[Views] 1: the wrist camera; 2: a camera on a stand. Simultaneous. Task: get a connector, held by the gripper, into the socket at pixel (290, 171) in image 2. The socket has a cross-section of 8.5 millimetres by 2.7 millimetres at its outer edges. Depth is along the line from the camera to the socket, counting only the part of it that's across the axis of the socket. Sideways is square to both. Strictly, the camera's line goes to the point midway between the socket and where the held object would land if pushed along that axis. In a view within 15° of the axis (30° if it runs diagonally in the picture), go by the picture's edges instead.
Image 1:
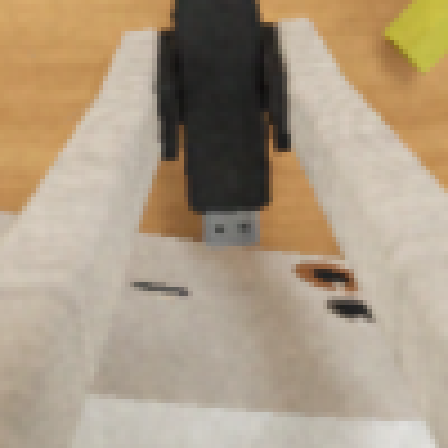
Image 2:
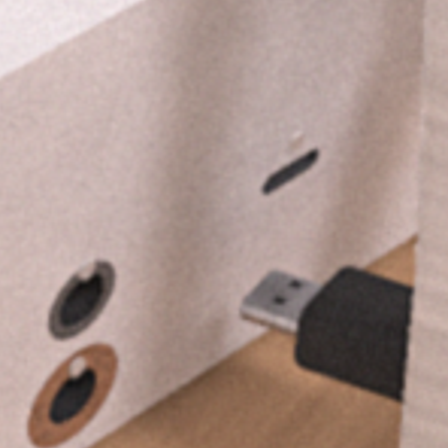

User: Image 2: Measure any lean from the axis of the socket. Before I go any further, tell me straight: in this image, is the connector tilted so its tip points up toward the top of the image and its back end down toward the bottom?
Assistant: No
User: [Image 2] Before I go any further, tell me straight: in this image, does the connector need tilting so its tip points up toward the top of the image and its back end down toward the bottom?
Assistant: Yes
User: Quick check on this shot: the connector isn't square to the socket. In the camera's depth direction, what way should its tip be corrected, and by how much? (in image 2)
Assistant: Away from the camera, 7°
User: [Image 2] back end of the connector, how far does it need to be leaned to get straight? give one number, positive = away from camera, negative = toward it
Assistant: -7°
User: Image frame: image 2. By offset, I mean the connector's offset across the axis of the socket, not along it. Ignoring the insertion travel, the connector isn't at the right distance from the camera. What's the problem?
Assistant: It's too close to the camera.
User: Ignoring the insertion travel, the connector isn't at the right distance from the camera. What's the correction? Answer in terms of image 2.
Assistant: Move it farther from the camera.
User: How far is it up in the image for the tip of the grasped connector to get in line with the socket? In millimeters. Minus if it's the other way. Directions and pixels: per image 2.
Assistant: 11.9
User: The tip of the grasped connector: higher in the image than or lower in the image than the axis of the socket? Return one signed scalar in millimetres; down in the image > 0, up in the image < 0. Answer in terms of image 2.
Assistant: 11.9
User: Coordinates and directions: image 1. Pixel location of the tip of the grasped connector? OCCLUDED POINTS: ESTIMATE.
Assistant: (233, 243)
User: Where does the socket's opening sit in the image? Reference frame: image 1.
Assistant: (160, 288)
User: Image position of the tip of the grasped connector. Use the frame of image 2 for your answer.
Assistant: (256, 293)
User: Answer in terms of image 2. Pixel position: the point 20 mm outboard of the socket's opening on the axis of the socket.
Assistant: (437, 275)
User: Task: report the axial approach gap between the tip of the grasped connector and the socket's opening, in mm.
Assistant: 6.1 mm
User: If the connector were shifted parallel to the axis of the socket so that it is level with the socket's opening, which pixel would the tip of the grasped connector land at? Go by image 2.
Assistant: (212, 260)
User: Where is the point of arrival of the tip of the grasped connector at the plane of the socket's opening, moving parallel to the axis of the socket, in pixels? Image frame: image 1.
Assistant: (224, 281)
